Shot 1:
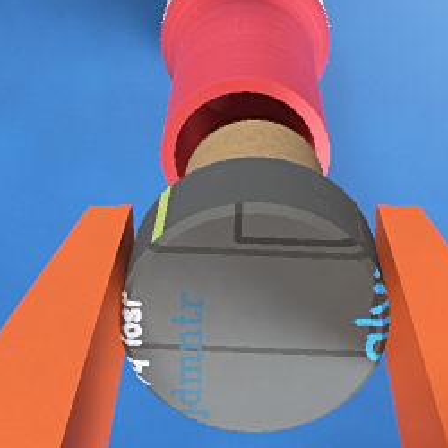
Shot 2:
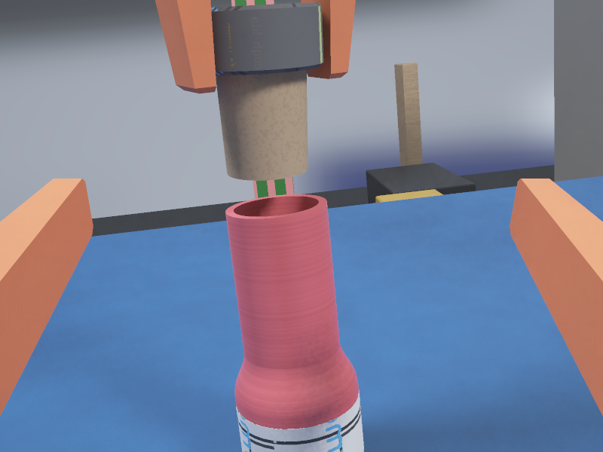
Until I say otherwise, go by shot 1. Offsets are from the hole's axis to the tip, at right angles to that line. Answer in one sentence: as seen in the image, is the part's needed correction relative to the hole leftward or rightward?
Its needed correction is leftward.

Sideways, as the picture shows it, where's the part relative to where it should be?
Too far right

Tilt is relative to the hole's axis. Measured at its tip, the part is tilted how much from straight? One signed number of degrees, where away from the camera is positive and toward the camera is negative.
+5°

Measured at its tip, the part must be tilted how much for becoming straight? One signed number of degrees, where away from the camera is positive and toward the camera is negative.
-5°
